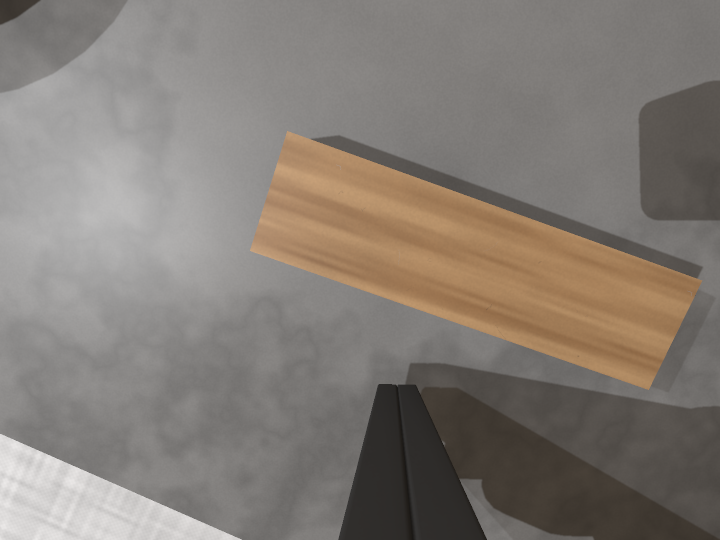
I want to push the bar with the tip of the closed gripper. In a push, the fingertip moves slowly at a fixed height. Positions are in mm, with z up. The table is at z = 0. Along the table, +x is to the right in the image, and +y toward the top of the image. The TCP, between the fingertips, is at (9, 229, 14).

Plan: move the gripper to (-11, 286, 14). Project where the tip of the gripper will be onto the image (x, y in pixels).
(336, 230)

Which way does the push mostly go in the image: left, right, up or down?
up

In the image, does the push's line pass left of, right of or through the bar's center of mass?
Left of it

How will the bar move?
It slides, and turns clockwise by about 15° (seen from above).
